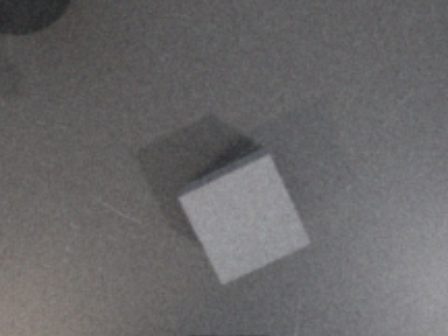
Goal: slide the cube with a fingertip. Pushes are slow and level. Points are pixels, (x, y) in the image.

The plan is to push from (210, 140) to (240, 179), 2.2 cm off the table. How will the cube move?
It slides, and turns clockwise by about 20° (seen from above).
